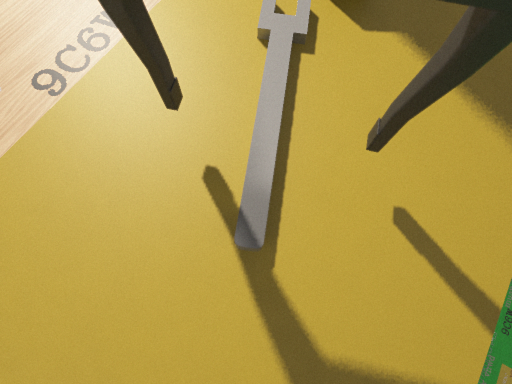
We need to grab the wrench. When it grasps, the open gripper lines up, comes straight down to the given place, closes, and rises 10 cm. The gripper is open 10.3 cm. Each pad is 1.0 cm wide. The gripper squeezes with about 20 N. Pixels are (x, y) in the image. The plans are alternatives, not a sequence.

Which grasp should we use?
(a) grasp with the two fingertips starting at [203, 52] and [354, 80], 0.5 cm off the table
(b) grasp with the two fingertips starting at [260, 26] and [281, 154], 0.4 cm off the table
(a)

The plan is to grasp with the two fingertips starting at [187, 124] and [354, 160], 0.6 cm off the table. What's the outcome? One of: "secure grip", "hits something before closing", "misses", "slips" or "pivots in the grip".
secure grip

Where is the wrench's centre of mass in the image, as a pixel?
[272, 93]

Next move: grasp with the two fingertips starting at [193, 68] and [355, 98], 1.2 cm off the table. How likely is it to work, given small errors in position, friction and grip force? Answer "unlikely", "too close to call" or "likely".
unlikely

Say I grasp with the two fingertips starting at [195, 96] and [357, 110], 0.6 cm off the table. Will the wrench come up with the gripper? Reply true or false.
true

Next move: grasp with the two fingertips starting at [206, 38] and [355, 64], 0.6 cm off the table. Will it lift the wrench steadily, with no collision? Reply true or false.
true
